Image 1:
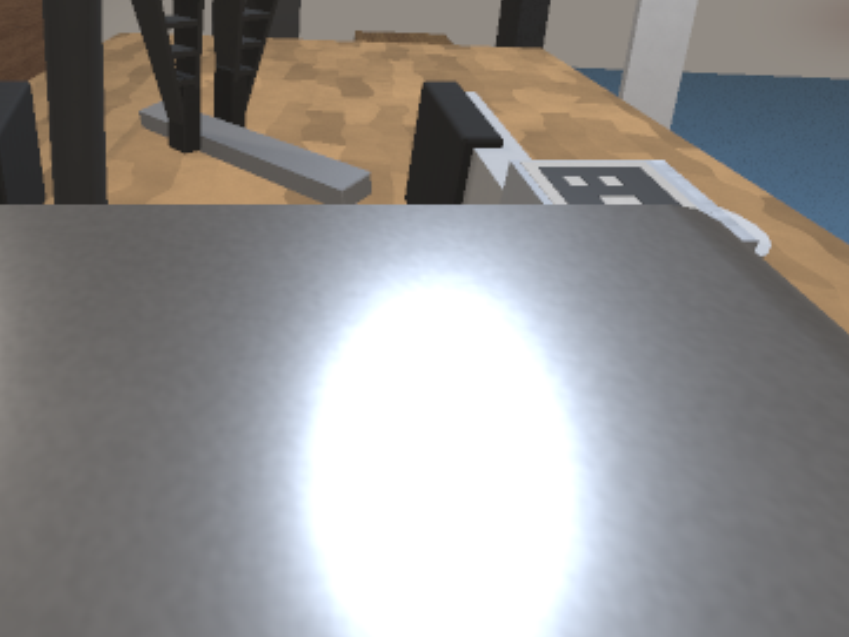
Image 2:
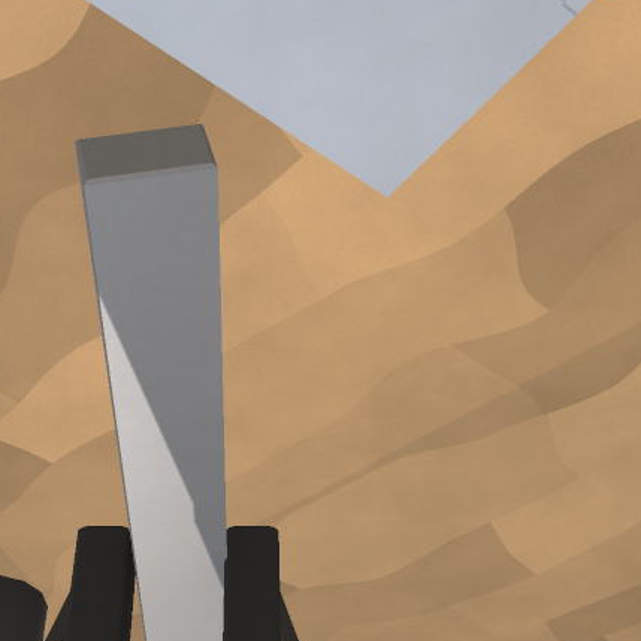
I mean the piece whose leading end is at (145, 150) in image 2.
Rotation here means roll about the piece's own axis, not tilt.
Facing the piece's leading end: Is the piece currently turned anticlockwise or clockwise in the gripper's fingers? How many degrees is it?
anticlockwise, 13°
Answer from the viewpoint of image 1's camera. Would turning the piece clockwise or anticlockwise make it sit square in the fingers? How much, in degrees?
clockwise, 13°
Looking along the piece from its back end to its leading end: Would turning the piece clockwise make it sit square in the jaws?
no
